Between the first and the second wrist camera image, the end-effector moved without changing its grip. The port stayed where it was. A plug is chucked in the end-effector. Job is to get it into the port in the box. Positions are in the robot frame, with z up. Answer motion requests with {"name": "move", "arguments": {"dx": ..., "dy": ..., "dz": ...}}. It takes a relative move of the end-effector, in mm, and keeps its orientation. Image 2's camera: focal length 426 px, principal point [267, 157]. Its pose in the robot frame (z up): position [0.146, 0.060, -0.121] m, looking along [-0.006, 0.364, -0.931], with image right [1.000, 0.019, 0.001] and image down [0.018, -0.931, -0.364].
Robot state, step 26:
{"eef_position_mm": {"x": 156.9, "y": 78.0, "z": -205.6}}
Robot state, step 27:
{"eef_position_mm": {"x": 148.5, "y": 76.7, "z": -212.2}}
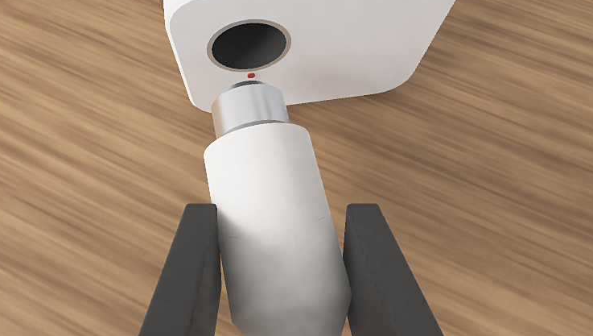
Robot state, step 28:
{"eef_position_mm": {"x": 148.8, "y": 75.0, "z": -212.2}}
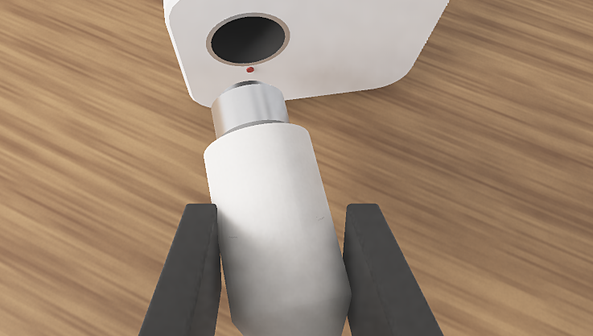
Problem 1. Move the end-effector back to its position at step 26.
{"name": "move", "arguments": {"dx": 8.1, "dy": 3.0, "dz": 6.6}}

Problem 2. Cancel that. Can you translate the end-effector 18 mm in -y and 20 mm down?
{"name": "move", "arguments": {"dx": 0.0, "dy": -18.0, "dz": -20.0}}
